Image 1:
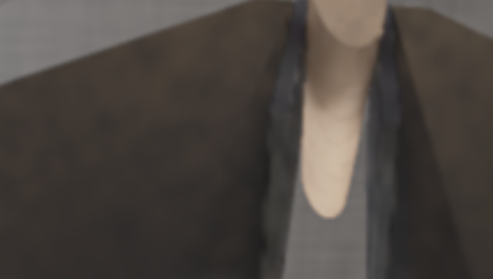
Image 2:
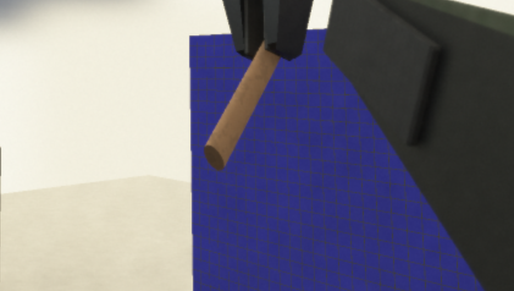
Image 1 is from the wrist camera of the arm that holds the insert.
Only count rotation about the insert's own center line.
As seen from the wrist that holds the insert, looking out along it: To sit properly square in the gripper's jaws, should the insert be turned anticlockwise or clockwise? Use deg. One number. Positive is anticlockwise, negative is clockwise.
-15
